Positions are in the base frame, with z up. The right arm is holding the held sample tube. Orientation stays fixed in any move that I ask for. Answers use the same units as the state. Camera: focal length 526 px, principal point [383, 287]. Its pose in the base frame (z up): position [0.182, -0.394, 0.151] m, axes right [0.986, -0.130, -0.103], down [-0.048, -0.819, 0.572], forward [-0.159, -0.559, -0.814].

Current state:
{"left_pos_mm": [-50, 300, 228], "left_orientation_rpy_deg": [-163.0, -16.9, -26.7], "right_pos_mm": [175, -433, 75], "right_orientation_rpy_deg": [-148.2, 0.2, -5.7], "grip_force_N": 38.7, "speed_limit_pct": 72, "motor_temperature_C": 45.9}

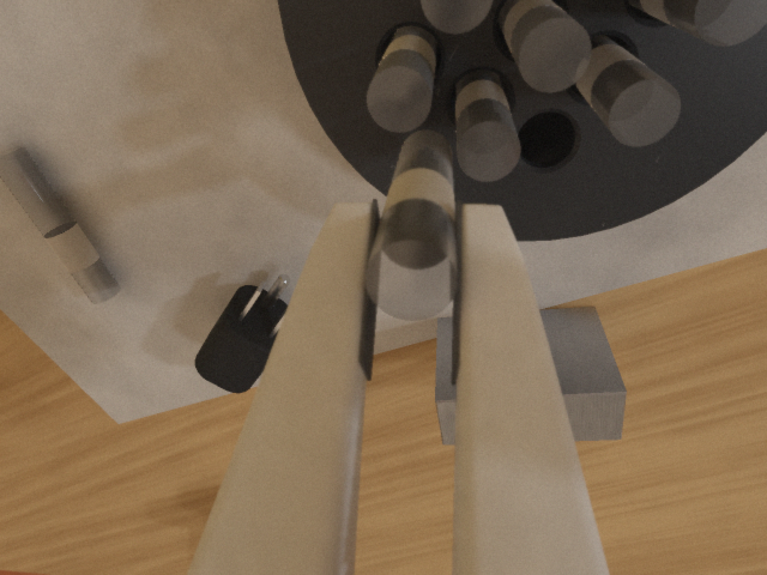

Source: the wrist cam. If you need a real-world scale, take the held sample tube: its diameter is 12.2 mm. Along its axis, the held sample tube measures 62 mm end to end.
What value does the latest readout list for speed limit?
72%
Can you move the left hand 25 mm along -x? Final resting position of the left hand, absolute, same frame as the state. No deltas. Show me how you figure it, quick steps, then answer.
Now at [-50, 300, 228]
Move by [-25, 0, 0]
x: -50 - 25 = -75
y: 300 + 0 = 300
z: 228 + 0 = 228
Answer: [-75, 300, 228]
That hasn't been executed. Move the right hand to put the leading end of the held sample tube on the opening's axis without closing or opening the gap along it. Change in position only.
[30, -5, 0]
